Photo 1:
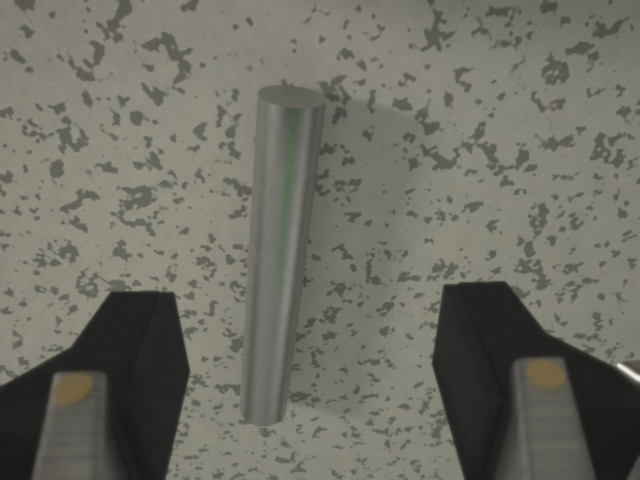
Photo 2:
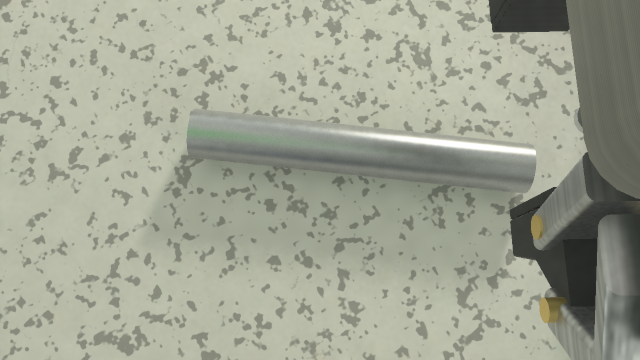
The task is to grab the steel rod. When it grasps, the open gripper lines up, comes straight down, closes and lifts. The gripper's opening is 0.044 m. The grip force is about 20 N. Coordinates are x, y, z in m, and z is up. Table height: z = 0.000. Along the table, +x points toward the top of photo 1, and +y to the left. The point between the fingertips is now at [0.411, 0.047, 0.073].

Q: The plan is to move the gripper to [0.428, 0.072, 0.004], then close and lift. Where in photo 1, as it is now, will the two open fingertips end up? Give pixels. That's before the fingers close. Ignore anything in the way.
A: [125, 107] and [293, 104]

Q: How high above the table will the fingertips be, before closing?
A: 0.004 m

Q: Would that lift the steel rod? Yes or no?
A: No
